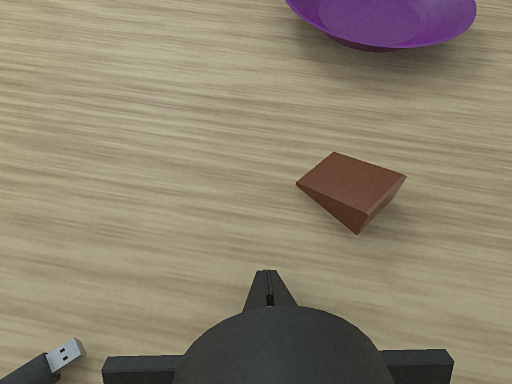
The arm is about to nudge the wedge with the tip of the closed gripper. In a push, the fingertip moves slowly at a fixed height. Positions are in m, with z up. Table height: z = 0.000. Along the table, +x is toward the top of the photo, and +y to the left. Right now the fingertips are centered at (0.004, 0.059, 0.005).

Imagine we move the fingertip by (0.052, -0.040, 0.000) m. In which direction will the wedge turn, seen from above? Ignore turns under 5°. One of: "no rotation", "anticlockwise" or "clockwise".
clockwise
